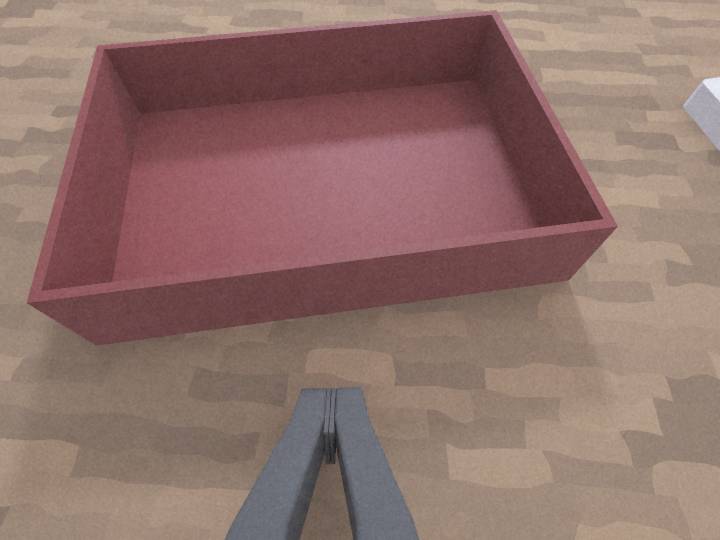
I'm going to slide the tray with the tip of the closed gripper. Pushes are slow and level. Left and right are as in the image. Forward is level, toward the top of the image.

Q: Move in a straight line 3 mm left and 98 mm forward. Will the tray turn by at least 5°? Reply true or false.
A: false

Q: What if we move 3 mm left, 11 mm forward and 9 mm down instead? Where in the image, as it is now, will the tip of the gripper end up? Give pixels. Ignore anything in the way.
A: (328, 381)
